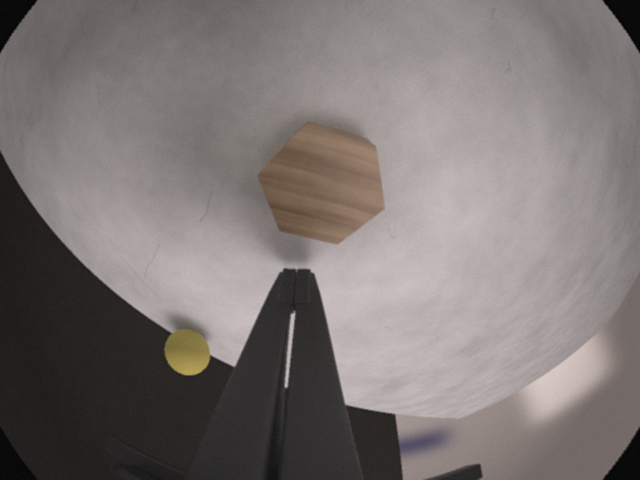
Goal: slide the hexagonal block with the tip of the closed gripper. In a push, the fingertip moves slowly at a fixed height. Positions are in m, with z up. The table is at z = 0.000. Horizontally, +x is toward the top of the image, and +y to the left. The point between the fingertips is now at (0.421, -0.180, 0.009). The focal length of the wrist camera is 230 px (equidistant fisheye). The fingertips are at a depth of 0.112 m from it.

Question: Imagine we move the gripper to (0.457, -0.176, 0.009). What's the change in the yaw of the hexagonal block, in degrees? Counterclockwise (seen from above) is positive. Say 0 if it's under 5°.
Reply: -14
